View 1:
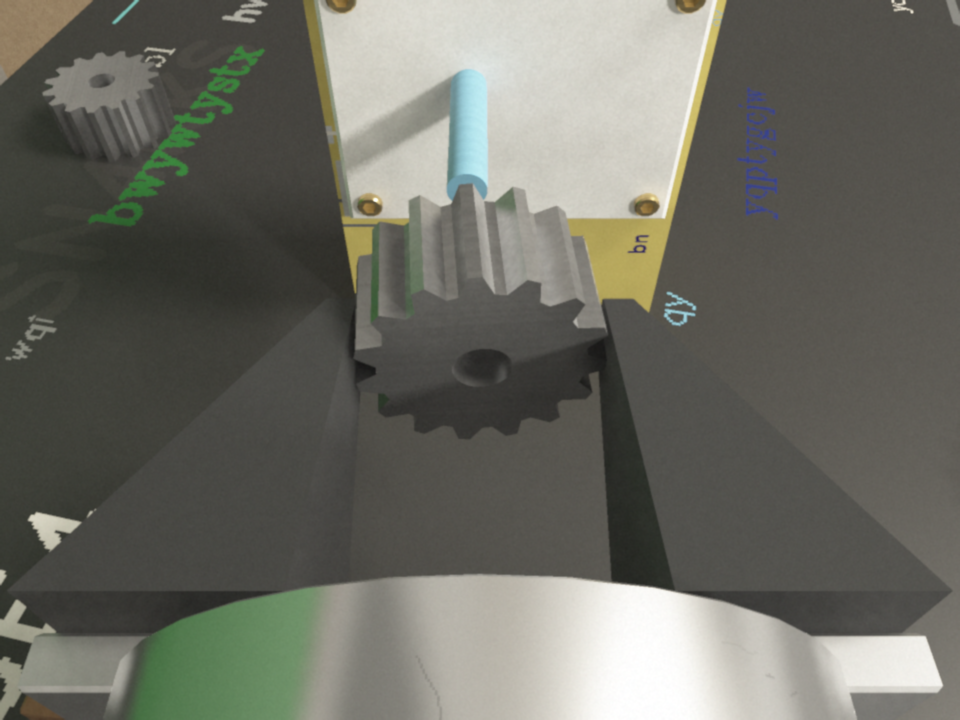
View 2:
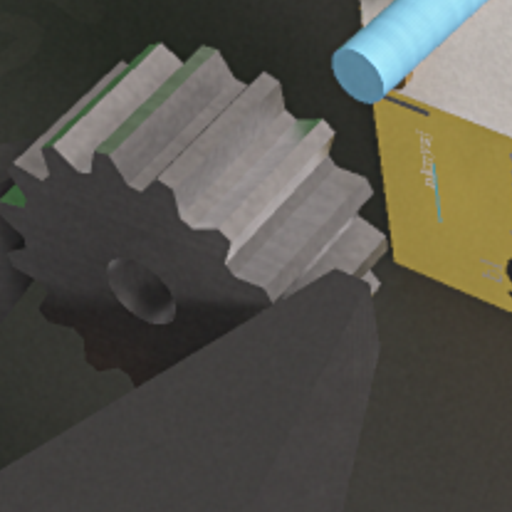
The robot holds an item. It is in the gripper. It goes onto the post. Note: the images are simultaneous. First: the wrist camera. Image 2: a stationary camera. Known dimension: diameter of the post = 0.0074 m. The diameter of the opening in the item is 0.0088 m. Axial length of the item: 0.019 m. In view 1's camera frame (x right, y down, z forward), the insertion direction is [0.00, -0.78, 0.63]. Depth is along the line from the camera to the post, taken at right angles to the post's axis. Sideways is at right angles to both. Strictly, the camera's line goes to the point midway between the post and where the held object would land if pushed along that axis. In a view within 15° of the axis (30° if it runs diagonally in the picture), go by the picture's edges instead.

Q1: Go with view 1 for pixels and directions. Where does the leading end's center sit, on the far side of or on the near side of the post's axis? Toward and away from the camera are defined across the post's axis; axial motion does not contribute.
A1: near side
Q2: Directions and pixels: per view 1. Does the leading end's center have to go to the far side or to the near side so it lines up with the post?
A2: far side
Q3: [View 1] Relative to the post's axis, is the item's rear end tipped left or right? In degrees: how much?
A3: right, 4.3°
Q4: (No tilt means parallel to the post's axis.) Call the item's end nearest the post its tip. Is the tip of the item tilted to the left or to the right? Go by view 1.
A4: The tip is tilted to the left.
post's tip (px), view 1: (467, 190)
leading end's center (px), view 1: (473, 276)
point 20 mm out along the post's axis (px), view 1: (465, 269)
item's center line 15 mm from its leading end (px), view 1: (480, 348)
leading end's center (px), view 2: (243, 185)
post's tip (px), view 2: (357, 76)
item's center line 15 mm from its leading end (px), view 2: (162, 270)
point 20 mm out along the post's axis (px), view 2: (248, 175)
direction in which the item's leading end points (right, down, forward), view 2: [0.50, -0.65, 0.58]
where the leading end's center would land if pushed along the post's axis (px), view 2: (366, 74)
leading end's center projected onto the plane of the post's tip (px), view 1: (474, 187)
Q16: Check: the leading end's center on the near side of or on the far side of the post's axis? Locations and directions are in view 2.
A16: near side
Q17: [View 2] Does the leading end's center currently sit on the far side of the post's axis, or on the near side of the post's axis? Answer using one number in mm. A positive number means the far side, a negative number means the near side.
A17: -1.4
